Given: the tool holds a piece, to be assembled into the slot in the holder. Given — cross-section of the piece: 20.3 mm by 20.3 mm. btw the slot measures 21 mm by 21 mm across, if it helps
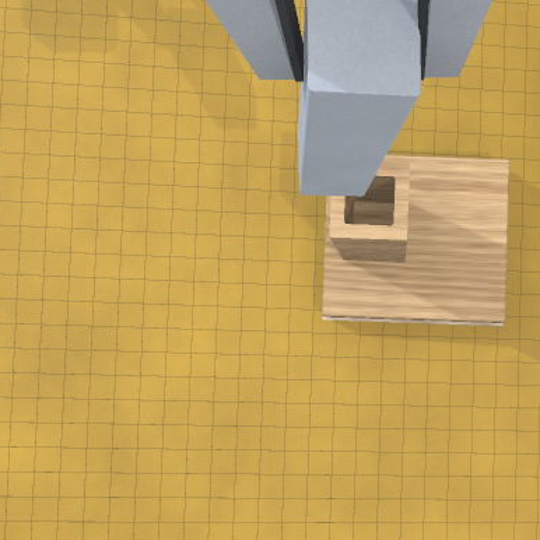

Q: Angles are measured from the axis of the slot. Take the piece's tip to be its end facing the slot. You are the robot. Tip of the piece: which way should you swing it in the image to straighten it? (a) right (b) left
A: a
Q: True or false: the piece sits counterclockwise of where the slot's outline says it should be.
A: True.
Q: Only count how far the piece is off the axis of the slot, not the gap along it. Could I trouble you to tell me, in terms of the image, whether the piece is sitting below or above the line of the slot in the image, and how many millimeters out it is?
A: Below, 4.8 mm
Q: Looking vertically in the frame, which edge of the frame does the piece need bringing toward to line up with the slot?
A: The top edge
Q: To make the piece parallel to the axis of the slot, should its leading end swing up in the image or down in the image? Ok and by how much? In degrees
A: Down, 1°
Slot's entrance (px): [369, 200]
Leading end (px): [331, 163]
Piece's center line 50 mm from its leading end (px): [346, 107]
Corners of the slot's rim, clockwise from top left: [345, 174], [395, 176], [393, 225], [343, 223]
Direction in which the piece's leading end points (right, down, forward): [-0.19, 0.01, 0.98]
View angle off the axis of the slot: 13°
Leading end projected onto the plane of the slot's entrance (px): [349, 211]
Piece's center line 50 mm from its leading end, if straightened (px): [310, 102]
